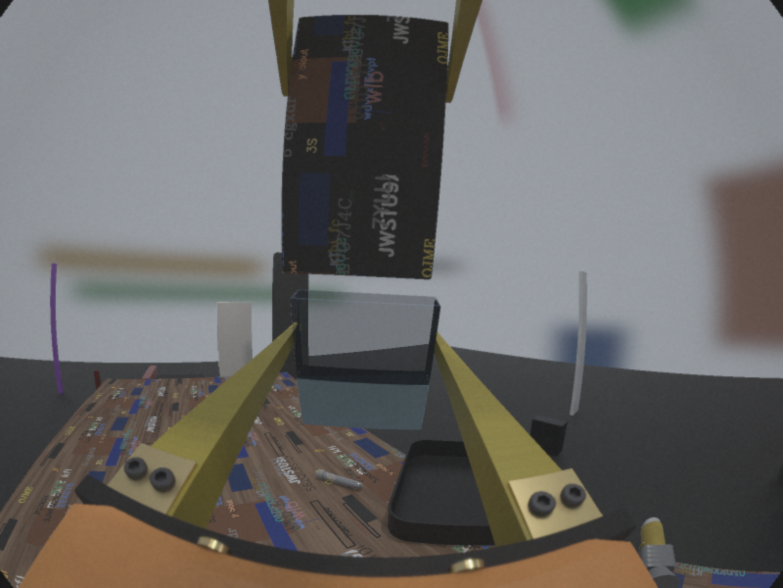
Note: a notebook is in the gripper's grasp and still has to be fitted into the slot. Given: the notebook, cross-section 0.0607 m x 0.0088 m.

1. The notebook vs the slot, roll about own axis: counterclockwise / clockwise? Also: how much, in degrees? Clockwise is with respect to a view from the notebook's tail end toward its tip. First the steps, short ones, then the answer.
Across its tip, its midline runs from (285, 270) to (429, 277)
Matched to the slot, that would run from (285, 270) to (429, 277)
So it's rolled about 0°
Final answer: 0°
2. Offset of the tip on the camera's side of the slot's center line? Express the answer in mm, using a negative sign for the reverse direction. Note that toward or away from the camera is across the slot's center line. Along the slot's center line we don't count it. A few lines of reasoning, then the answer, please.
Tip at (356, 273), slot at (365, 297)
Gap along the axis ≈ 11.7 mm
Pushed straight in, it lands at (355, 300)
Its miss has a component of 3.6 px toward the camera
Scale that way ≈ 0.83 px/mm
Offset = 3.6 / 0.83 = 4.3 mm
Final answer: 4.3
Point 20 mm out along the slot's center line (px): (367, 252)
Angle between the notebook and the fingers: 25°
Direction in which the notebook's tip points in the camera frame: [-0.06, 0.94, 0.33]
